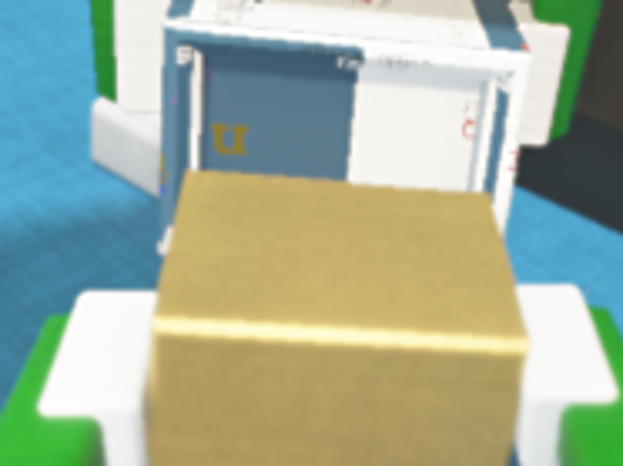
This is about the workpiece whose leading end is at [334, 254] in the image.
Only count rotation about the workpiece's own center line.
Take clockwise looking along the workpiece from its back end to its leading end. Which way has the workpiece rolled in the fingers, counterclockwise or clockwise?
clockwise
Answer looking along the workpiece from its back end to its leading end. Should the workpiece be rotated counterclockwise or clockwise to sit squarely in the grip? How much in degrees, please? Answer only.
counterclockwise, 5°
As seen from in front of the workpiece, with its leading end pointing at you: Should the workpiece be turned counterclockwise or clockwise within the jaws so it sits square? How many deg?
clockwise, 5°
